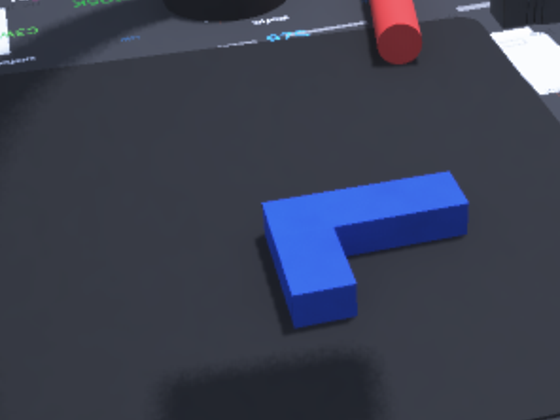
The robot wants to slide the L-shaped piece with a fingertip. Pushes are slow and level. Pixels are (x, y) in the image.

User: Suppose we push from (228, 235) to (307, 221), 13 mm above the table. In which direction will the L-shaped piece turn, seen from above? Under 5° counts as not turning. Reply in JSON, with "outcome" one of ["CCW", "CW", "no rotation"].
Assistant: {"outcome": "CW"}
